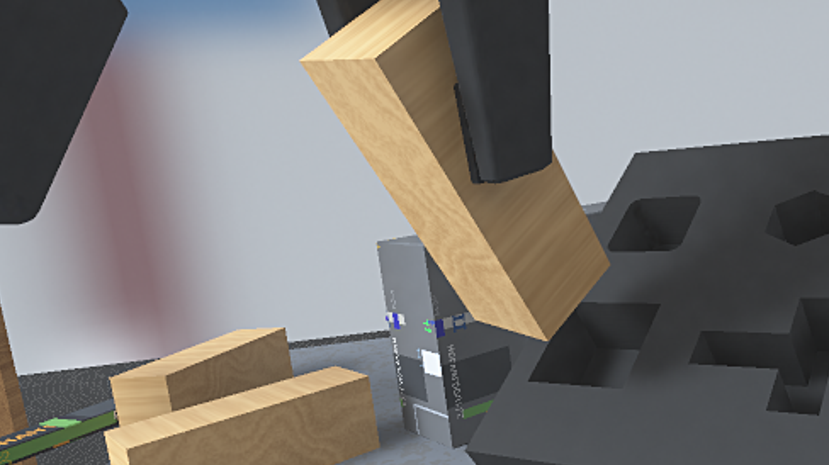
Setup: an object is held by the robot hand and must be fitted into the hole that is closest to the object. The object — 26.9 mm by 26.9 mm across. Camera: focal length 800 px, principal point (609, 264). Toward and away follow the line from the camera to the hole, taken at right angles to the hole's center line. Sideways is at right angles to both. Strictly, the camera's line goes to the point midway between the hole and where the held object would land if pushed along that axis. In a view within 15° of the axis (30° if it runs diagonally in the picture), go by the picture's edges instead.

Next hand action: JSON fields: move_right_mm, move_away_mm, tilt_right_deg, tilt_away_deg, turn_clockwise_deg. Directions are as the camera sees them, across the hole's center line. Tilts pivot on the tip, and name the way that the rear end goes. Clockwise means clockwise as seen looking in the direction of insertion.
{"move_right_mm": 5.5, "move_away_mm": 4.6, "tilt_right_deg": 0, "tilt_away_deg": 0, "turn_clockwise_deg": -13}
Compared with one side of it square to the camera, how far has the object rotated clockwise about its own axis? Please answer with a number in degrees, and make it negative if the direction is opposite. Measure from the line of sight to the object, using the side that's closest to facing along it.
-31
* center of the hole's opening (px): (594, 342)
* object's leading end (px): (542, 292)
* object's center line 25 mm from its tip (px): (498, 218)
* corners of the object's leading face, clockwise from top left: (536, 250), (610, 264), (548, 341), (474, 319)
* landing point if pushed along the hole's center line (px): (582, 361)
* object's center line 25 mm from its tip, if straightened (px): (498, 218)
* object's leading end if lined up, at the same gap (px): (555, 272)
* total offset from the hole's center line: 7.2 mm
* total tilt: 0°
